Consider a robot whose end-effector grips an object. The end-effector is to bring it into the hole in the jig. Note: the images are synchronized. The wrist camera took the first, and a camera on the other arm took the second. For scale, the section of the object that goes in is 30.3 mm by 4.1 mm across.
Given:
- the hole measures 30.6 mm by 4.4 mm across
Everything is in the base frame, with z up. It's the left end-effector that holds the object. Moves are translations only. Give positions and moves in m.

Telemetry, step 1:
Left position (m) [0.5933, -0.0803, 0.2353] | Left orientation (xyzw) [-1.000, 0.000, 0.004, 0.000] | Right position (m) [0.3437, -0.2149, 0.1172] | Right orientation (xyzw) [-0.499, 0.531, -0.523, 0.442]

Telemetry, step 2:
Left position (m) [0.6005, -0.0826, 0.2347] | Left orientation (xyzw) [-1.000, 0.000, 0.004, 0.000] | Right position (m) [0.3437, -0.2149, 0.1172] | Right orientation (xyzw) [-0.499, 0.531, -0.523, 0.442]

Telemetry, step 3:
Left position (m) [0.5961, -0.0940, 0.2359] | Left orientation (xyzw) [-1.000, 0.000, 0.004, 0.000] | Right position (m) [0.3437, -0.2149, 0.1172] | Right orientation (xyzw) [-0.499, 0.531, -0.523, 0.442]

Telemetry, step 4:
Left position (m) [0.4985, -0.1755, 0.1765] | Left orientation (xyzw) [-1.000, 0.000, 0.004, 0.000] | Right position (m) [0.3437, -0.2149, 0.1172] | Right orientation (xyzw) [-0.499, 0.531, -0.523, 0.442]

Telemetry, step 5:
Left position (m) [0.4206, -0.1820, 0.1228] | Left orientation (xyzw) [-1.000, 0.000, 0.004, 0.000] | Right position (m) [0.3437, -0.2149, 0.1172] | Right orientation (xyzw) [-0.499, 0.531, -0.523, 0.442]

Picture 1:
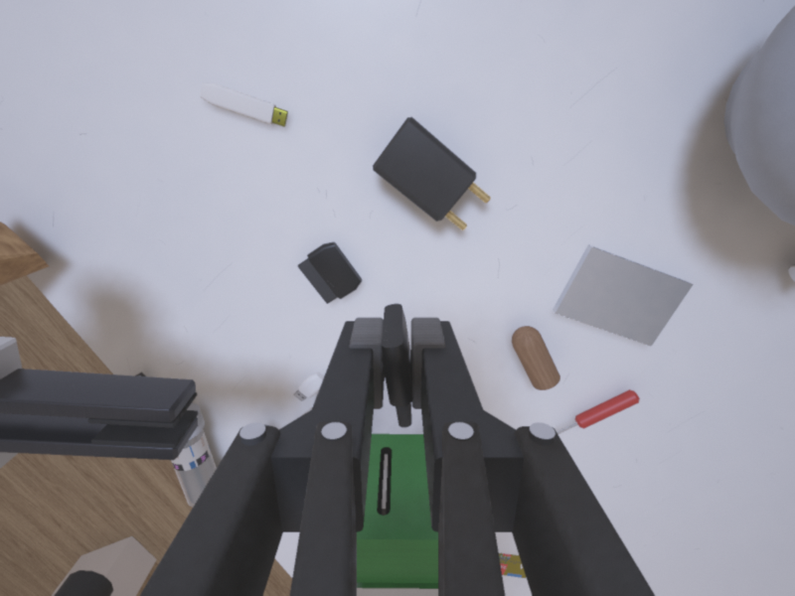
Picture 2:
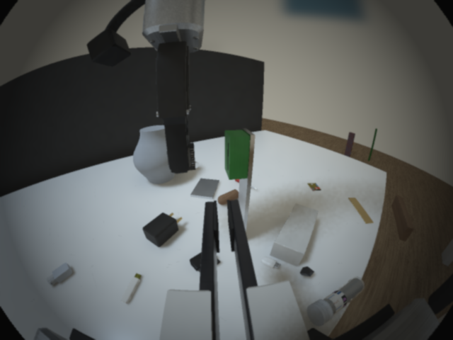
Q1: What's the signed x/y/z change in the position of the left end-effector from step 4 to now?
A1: [-0.0779, -0.0065, -0.0537]
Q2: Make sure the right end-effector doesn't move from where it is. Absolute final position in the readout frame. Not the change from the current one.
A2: [0.3437, -0.2149, 0.1172]
